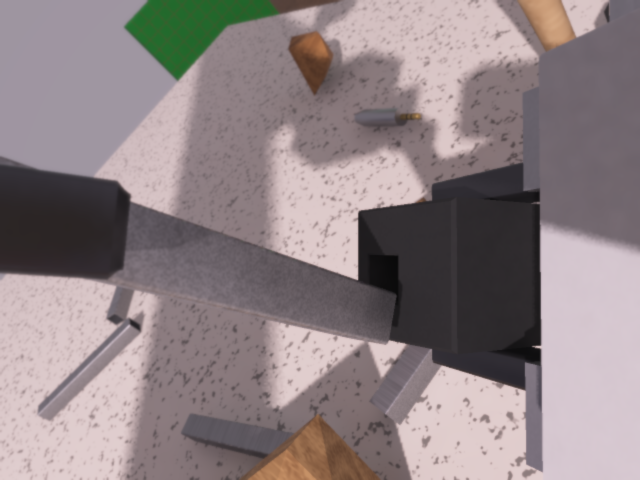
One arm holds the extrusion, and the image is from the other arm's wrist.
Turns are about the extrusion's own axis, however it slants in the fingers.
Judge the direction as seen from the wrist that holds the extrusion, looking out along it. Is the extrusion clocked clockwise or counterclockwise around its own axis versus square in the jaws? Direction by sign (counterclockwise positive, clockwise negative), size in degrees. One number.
4

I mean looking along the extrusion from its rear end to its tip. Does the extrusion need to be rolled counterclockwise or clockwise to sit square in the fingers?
clockwise
